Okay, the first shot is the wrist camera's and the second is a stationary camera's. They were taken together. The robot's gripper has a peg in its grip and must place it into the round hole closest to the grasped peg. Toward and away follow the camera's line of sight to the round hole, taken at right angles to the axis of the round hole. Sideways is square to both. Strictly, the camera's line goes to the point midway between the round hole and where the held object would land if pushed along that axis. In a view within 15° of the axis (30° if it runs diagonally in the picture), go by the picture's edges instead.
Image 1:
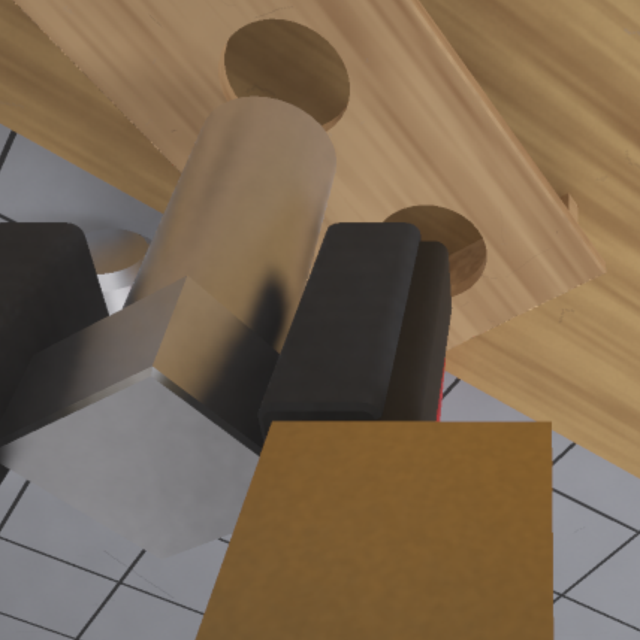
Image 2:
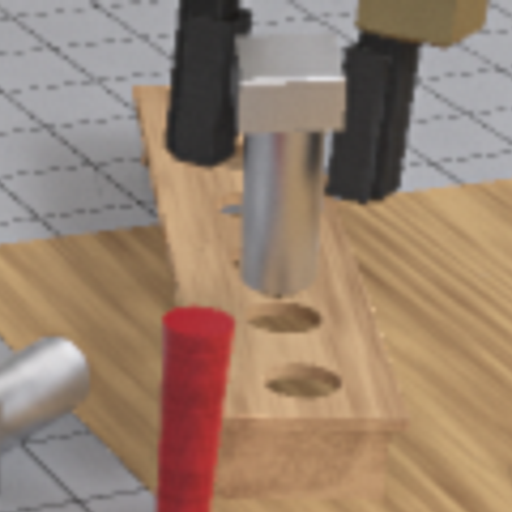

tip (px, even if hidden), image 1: (272, 144)
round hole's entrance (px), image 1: (284, 82)
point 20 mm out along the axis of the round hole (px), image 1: (249, 154)
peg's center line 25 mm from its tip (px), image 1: (227, 275)
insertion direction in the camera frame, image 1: [0.00, -0.62, 0.79]
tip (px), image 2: (277, 282)
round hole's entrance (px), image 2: (283, 317)
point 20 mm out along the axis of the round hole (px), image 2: (291, 232)
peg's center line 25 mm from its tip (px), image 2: (282, 178)
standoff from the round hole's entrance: 9.7 mm
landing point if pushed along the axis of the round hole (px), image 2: (273, 323)
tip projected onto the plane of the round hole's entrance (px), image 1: (287, 111)
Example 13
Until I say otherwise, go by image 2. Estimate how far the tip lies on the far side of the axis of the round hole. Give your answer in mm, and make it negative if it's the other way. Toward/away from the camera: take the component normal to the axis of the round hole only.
-3.9
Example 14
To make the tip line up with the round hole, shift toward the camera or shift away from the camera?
away
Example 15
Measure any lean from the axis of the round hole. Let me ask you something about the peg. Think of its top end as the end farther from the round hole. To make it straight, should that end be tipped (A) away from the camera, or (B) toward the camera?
A
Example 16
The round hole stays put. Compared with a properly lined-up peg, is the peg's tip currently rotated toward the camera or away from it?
The tip is rotated 6° away from the camera.
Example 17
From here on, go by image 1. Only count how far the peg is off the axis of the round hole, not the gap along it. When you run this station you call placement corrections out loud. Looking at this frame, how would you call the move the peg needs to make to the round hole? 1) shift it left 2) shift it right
1
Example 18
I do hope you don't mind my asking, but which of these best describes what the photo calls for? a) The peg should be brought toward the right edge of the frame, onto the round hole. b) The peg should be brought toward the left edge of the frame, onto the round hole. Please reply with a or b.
b
